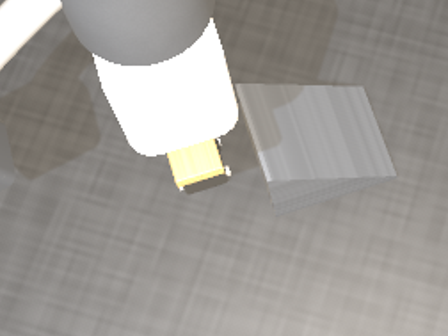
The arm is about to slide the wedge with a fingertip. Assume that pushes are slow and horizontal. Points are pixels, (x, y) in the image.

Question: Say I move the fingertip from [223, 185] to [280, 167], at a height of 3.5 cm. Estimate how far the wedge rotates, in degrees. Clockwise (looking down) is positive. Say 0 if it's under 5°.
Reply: -13
